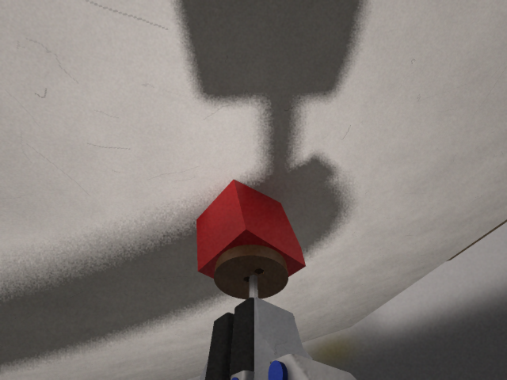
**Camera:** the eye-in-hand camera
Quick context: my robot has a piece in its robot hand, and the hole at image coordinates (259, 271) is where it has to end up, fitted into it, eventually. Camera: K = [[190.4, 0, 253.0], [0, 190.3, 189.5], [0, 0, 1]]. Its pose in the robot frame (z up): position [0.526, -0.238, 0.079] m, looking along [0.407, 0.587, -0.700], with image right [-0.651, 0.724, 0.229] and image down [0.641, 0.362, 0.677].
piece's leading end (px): (253, 276)
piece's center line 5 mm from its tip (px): (253, 287)
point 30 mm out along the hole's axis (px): (261, 355)
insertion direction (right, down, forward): [0.00, -0.54, 0.84]
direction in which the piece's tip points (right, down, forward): [0.00, -0.54, 0.84]
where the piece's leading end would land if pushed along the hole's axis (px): (253, 274)
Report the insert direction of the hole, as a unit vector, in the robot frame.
[0.00, 0.30, -0.95]
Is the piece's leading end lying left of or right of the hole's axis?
left
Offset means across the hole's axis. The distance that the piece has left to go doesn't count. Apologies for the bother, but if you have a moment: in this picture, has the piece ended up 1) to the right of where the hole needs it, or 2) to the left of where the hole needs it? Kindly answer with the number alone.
2
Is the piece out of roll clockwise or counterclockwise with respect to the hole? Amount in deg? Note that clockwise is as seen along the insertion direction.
Can't tell exactly from this view: somewhere between 17 deg clockwise and 28 deg counterclockwise. A closer look or another angle would help.
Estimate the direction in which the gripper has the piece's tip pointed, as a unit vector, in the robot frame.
[0.00, 0.30, -0.95]
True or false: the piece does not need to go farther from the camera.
True
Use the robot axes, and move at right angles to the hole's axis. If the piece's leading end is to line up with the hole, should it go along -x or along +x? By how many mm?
3.1 mm -x
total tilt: 0 deg
